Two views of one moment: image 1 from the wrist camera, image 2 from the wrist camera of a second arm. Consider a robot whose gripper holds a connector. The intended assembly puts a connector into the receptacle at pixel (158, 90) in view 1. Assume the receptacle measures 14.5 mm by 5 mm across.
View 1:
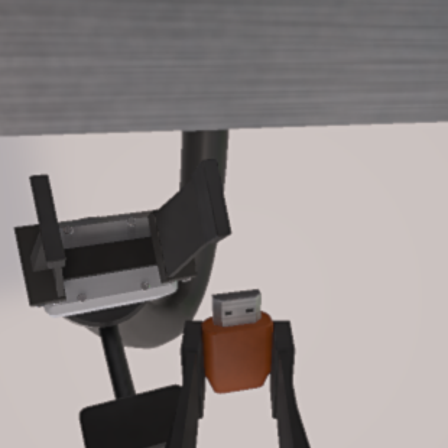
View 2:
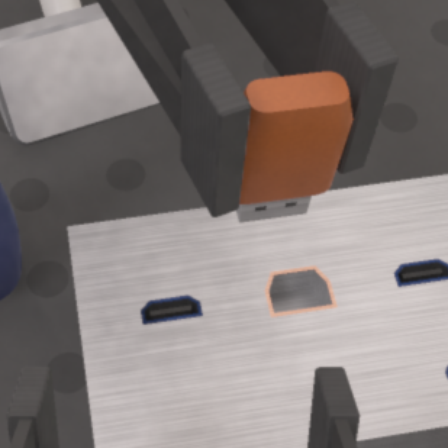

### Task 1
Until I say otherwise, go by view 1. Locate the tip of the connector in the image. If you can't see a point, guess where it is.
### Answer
(237, 295)
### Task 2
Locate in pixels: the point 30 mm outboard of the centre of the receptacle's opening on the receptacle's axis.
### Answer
(166, 230)
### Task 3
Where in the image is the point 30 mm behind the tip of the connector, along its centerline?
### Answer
(237, 375)
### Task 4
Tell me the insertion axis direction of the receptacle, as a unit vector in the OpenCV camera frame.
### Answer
[0.03, -0.83, -0.55]
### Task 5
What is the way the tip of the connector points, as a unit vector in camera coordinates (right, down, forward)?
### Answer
[-0.01, -0.84, -0.54]
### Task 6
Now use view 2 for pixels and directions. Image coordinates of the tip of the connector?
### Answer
(270, 209)
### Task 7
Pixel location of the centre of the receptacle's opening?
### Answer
(170, 309)
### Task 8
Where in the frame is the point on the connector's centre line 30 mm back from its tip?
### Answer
(294, 106)
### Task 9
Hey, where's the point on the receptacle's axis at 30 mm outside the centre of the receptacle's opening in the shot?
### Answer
(170, 252)
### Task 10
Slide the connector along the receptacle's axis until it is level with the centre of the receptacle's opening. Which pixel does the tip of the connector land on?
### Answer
(247, 325)
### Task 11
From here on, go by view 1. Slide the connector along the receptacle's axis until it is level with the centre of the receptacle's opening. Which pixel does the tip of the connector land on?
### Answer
(243, 82)
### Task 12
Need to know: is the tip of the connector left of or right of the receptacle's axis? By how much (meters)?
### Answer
Right, 0.0177 m
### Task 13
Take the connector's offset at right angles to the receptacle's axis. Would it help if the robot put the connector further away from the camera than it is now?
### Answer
No
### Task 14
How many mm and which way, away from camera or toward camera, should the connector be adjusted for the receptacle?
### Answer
11.3 mm toward the camera.
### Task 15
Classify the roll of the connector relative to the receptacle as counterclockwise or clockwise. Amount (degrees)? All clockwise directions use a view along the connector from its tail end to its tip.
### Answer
Counterclockwise, 1°
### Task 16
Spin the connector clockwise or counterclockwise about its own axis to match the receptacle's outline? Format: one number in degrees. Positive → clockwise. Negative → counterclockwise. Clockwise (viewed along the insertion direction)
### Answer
1
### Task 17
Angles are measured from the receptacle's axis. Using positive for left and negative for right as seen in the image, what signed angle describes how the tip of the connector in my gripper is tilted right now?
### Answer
2°
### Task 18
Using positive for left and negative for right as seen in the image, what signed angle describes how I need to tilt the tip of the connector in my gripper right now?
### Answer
-2°
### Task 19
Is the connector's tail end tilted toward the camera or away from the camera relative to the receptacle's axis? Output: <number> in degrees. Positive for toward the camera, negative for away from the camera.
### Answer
1
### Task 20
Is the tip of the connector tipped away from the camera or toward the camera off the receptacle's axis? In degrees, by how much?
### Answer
Away, 1°
